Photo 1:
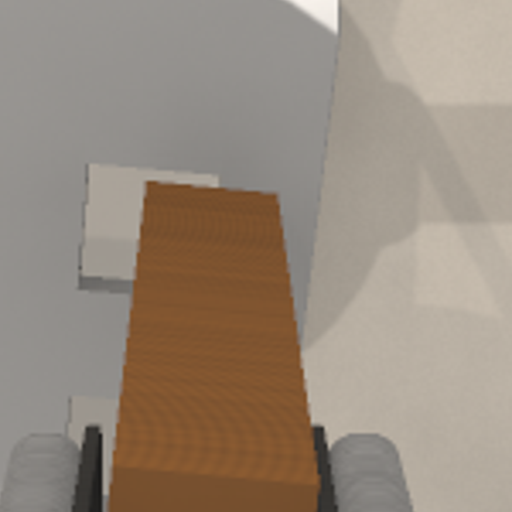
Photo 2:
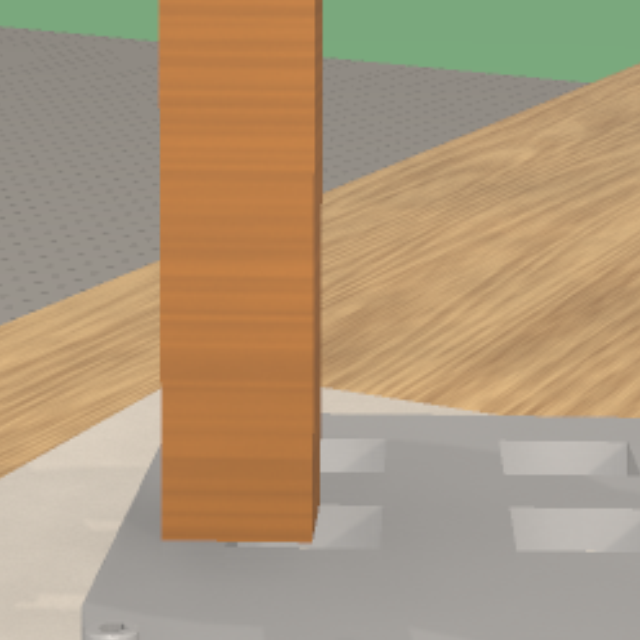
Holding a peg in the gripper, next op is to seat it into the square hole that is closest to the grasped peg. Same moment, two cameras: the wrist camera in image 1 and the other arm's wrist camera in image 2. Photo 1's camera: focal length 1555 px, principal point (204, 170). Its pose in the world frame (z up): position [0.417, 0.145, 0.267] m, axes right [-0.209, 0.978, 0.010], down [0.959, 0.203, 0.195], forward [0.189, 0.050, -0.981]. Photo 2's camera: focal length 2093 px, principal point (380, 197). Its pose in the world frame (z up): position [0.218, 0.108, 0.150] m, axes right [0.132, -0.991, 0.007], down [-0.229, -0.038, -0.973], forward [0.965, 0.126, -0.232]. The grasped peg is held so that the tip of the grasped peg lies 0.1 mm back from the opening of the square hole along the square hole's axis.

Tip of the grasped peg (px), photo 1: (205, 249)
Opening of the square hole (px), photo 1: (149, 233)
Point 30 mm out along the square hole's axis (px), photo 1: (141, 311)
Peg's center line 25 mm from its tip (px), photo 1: (205, 314)
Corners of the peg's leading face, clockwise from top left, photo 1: (146, 180), (277, 193), (262, 315), (133, 303)
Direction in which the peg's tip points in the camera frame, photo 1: [0.00, -0.29, 0.96]
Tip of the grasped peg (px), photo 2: (243, 520)
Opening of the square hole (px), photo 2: (306, 525)
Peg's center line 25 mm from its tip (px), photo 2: (243, 333)
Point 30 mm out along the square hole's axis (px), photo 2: (307, 299)
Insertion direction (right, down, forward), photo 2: [-0.01, 0.99, 0.13]
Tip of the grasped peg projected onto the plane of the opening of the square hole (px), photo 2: (243, 521)
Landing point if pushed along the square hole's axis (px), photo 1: (205, 248)
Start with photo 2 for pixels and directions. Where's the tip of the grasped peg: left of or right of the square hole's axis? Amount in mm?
8.2 mm left
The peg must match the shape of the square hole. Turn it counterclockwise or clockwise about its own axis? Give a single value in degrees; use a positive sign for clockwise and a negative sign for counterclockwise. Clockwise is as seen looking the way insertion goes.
0
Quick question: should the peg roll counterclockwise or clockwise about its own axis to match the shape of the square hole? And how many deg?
0°
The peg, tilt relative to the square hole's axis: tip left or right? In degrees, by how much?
0°
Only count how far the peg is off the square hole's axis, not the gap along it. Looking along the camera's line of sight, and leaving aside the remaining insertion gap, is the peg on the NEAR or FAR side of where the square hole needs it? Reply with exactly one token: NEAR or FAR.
FAR
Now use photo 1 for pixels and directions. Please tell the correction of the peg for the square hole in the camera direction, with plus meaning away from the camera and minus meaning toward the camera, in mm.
-1.9 mm
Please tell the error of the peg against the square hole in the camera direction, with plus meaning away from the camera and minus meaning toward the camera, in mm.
+1.9 mm
